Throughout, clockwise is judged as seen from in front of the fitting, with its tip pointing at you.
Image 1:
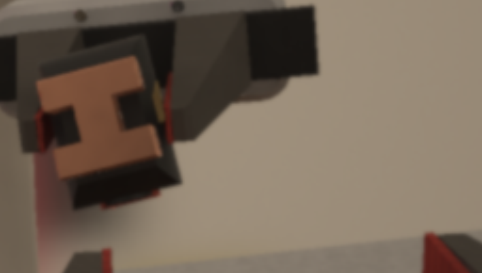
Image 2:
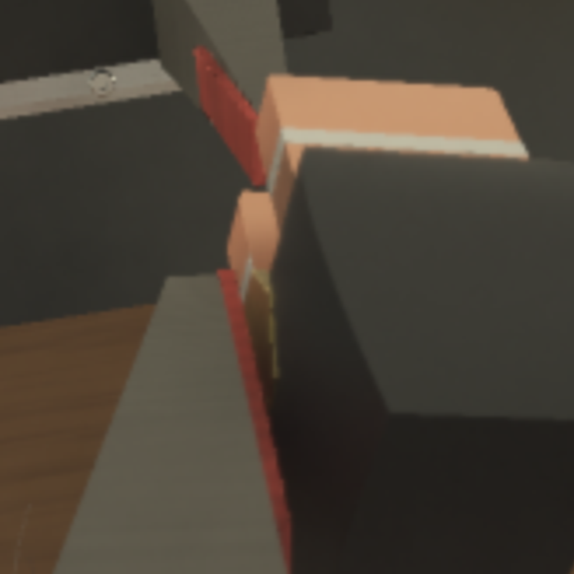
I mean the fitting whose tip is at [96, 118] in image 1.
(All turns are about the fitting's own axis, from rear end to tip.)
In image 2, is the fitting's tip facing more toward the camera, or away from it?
Away

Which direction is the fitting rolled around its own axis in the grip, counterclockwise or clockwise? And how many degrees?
Counterclockwise, 10 degrees
